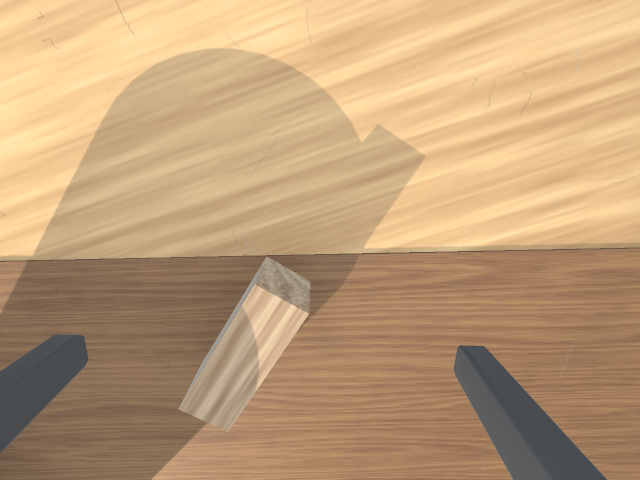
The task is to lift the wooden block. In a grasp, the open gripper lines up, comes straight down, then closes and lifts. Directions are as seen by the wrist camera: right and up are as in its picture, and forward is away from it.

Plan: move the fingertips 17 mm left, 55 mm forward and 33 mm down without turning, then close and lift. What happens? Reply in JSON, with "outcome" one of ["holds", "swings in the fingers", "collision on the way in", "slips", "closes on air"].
{"outcome": "holds"}

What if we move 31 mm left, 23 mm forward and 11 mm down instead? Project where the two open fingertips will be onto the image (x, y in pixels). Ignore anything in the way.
[38, 358] and [332, 365]
